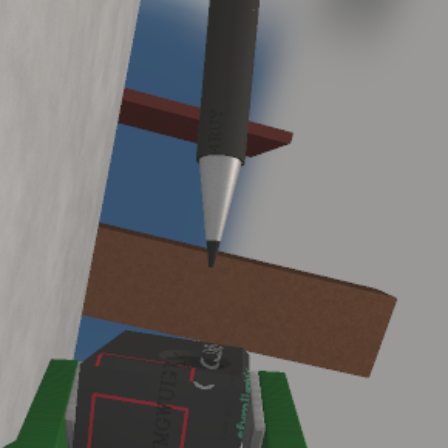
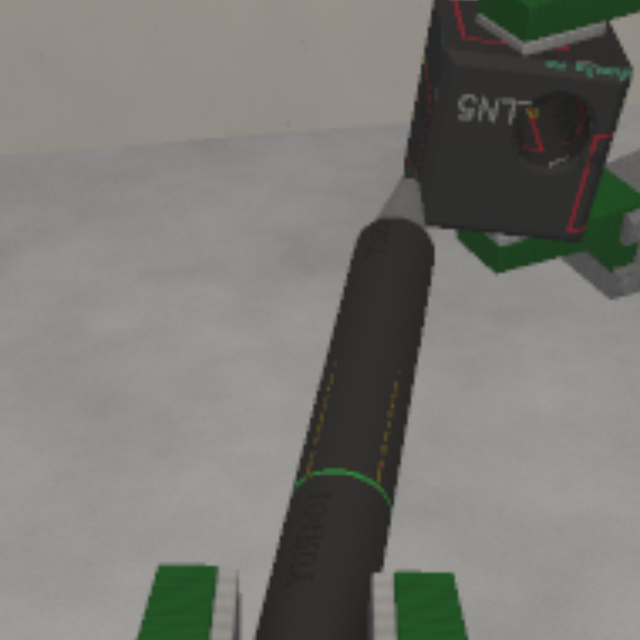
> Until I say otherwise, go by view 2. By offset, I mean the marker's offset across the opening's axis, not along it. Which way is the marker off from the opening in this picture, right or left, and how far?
Left, 26 mm
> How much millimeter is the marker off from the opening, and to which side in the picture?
26 mm to the left
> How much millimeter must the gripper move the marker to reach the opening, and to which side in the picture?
26 mm to the right
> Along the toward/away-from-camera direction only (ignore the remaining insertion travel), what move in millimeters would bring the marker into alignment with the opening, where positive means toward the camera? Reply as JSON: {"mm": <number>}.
{"mm": -11}
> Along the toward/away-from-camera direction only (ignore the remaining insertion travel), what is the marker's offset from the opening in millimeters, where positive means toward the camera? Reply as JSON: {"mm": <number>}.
{"mm": 11}
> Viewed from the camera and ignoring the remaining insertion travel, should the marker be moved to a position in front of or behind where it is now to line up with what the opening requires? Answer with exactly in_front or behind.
behind
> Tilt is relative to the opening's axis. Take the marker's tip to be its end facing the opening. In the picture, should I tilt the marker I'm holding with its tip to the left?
Yes
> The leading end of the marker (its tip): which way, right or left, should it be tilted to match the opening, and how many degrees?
Left, 10°
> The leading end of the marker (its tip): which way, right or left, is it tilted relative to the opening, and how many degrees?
Right, 10°
